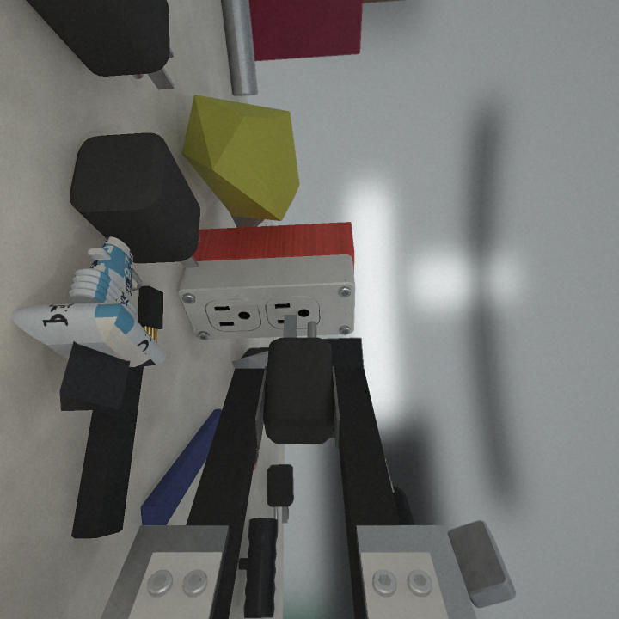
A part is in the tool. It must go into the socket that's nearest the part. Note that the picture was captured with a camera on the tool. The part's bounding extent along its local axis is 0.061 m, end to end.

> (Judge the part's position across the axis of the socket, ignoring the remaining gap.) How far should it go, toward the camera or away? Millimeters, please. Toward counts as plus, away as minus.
-5.0 mm
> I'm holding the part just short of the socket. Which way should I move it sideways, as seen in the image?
Left.
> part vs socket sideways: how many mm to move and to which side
4.3 mm, left
